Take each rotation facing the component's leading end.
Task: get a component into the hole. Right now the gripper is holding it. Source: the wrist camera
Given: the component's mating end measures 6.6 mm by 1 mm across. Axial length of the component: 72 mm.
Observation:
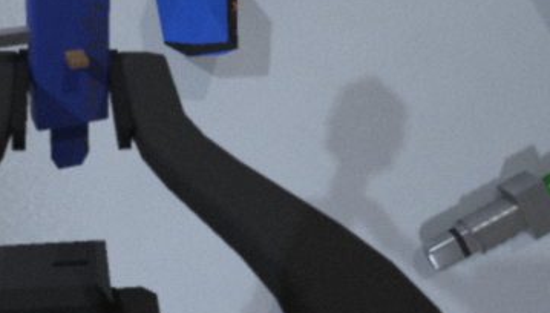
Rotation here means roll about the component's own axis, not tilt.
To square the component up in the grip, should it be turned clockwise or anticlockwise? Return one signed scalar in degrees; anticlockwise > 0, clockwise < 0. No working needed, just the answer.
14
